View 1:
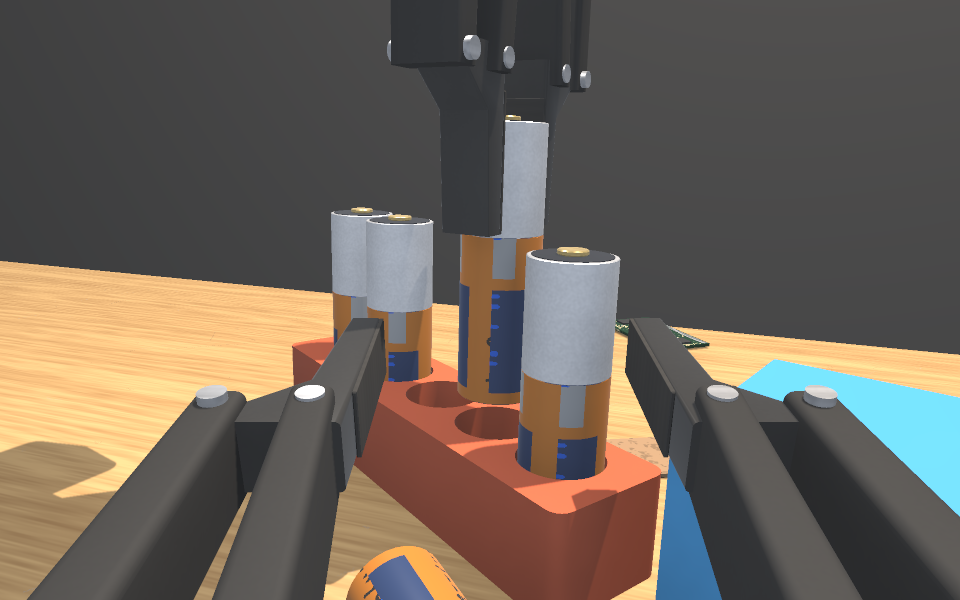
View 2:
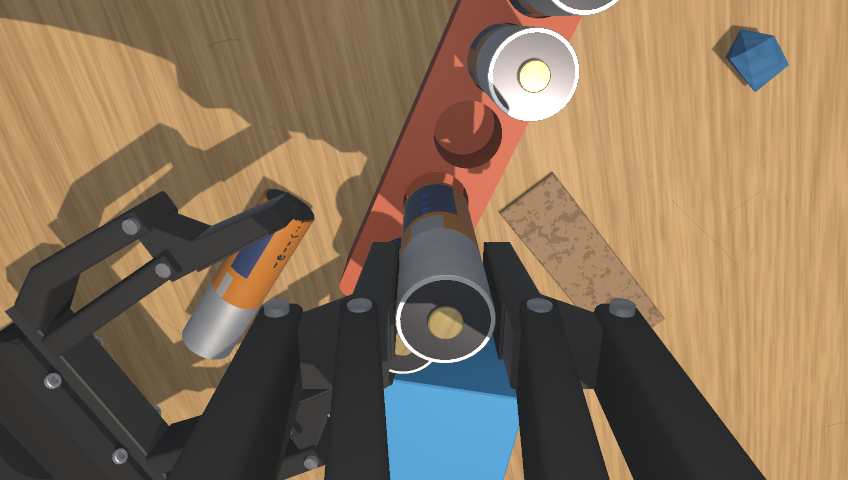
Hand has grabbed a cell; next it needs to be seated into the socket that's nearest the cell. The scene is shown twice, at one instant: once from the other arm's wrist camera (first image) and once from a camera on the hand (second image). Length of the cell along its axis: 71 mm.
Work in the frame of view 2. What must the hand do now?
It's lined up and straight, so push it straight in.
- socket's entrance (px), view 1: (495, 422)
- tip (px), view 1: (496, 391)
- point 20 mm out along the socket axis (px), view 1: (497, 351)
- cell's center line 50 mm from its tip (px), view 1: (503, 203)
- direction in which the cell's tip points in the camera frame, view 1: [-0.03, 0.97, 0.22]
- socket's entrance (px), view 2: (435, 203)
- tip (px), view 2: (436, 212)
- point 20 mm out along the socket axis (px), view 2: (437, 223)
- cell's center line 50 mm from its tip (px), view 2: (441, 279)
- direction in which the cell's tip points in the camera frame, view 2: [0.00, -0.35, 0.94]
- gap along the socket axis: 9.0 mm
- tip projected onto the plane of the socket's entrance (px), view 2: (435, 203)
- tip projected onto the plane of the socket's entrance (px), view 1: (495, 422)
